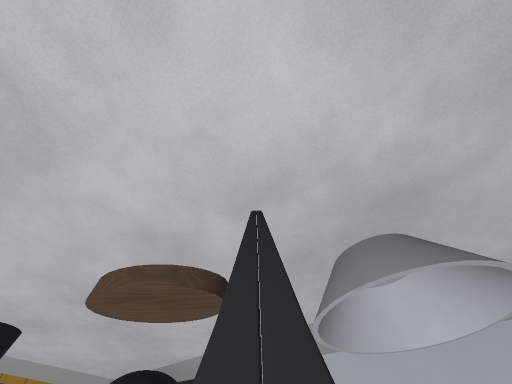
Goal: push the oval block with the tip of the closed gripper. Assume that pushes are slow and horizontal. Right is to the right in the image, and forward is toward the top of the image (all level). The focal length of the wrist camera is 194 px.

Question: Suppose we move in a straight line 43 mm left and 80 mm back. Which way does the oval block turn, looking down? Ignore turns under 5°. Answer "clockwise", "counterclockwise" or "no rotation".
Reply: clockwise
